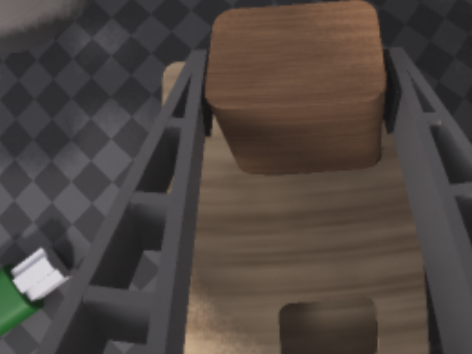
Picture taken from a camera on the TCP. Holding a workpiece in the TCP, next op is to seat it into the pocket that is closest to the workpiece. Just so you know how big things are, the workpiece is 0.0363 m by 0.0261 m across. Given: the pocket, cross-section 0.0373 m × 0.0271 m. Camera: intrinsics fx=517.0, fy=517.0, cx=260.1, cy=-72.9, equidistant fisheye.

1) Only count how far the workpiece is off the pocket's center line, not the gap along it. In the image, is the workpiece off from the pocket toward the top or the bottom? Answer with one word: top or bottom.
bottom

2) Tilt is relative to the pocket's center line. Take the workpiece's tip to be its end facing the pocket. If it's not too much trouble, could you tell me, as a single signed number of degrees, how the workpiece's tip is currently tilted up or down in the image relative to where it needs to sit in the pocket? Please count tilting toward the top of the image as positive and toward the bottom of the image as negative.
-18.5°

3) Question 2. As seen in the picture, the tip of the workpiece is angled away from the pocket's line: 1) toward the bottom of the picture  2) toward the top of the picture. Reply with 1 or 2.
1

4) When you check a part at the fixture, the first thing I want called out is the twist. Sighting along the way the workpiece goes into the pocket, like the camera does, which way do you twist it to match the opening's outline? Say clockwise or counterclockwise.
counterclockwise

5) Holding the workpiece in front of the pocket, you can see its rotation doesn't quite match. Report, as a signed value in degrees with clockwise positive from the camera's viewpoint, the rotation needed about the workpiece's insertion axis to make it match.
-2.8 degrees

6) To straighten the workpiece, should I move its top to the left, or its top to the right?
Top to the right

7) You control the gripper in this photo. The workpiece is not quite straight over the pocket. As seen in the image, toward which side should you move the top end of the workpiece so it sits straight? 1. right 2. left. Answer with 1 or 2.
1

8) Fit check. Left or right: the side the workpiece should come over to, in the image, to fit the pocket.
Right

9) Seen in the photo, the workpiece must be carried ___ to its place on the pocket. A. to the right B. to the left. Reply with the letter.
A

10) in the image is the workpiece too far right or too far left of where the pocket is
too far left
